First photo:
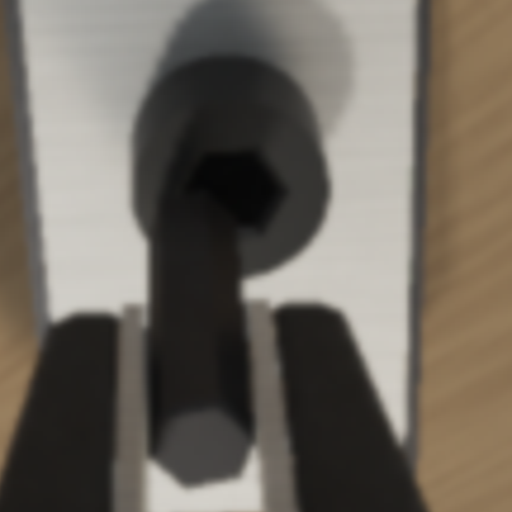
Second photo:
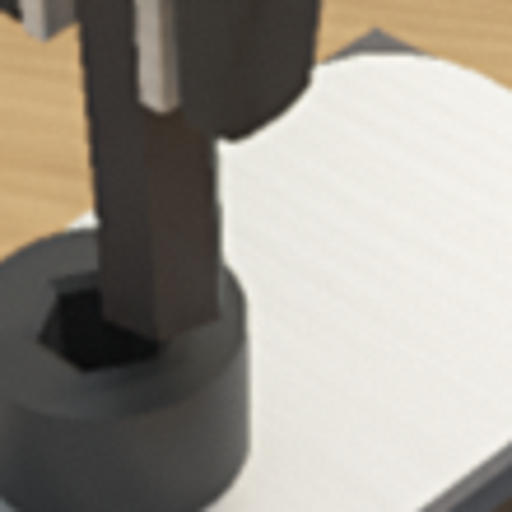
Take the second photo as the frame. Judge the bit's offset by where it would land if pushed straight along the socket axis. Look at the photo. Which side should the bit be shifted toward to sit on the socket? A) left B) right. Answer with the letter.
A
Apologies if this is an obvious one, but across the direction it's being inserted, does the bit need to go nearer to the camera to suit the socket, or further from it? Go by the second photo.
further
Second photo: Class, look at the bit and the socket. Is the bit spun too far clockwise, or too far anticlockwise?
anticlockwise
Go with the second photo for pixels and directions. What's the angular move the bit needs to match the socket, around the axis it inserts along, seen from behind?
11 degrees clockwise
